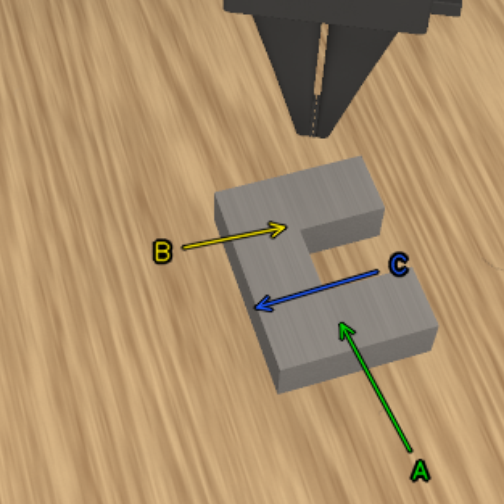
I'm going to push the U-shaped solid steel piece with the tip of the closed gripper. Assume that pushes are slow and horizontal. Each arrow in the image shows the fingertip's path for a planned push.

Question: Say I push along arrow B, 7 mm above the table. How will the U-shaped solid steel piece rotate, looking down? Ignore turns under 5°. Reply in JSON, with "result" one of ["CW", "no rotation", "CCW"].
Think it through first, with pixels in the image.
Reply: The push goes from (183, 247) to (284, 227).
In the image, it goes mostly right.
The center of mass is at (313, 272). Projected to the push's height, it's at (312, 276).
The push's line passes above the center of mass.
Pushing right, above the center of mass, turns it clockwise.
Answer: {"result": "CW"}
